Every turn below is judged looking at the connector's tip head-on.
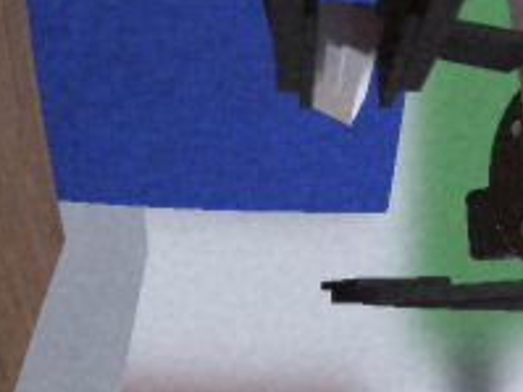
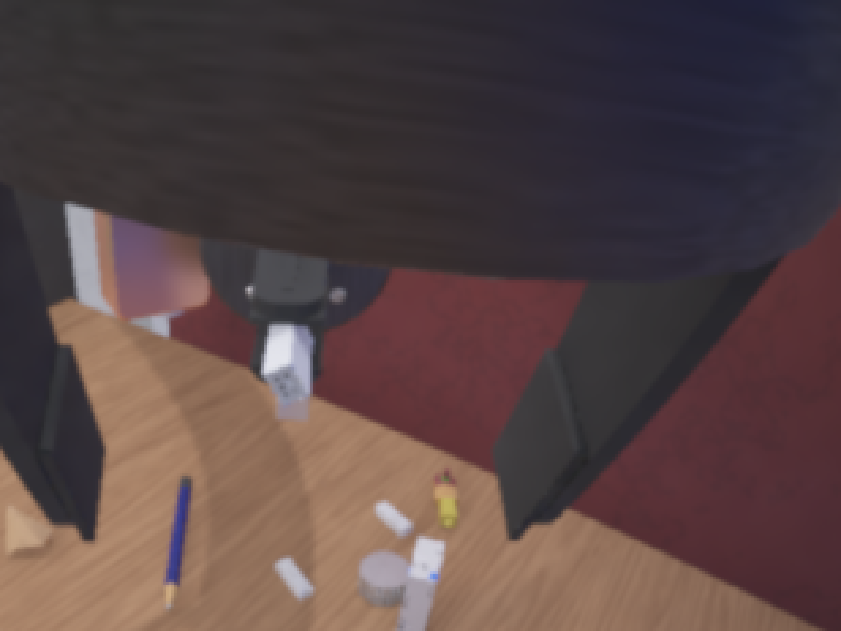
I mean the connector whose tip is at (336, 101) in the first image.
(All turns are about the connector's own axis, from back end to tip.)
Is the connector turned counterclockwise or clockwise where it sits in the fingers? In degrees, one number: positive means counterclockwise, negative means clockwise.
29
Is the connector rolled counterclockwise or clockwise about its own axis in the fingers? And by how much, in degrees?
29 degrees counterclockwise
